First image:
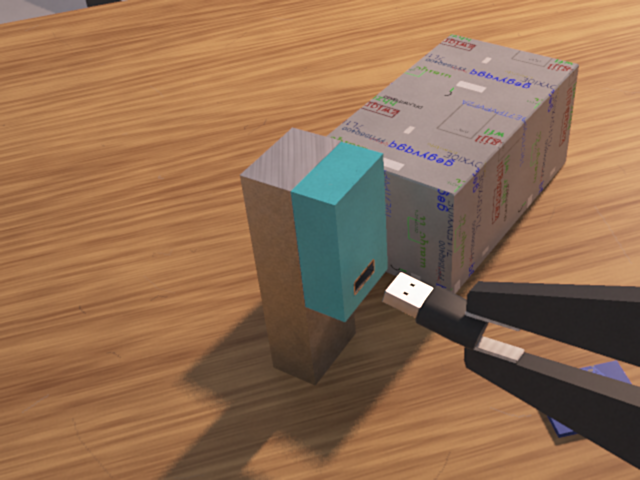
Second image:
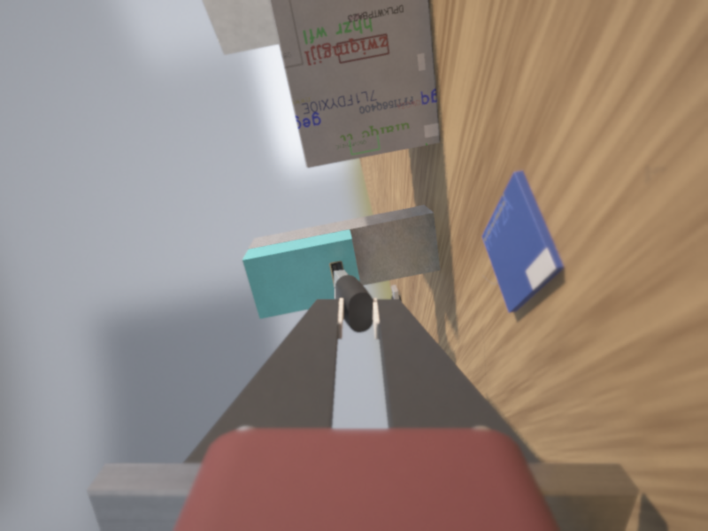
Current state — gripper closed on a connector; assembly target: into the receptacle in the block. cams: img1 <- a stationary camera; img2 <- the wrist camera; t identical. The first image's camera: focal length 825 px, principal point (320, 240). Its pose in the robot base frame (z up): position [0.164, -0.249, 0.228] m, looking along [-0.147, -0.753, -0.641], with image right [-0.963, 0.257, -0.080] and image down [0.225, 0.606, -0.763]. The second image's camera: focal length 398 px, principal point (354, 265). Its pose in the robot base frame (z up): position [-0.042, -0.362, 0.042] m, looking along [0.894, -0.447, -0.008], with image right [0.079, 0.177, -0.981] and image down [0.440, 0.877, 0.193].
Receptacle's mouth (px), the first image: (364, 276)
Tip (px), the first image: (391, 286)
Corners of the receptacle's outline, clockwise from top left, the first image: (373, 260), (373, 270), (355, 294), (354, 283)
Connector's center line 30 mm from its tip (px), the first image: (478, 329)
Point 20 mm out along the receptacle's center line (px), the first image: (420, 296)
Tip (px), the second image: (339, 284)
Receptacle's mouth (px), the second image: (338, 275)
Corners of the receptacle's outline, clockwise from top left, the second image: (330, 263), (341, 261), (346, 287), (335, 289)
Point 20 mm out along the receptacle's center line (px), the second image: (340, 294)
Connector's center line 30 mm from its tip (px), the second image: (360, 311)
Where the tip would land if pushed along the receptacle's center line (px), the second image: (338, 275)
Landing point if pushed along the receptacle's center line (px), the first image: (364, 277)
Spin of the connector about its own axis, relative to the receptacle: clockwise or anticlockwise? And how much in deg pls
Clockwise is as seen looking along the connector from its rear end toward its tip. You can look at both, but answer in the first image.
Clockwise, 10°
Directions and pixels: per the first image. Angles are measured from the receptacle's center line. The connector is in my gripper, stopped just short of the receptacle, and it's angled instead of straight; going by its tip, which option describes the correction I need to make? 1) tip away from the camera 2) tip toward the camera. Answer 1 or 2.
1
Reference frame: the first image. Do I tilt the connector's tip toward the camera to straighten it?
No.
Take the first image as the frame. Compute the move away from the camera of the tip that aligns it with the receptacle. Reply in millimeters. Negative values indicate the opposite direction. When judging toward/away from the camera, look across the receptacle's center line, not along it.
0.0
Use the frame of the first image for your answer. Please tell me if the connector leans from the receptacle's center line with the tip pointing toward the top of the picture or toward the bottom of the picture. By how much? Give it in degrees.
Up, 7°
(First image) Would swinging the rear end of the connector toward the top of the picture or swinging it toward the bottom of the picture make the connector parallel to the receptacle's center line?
Up
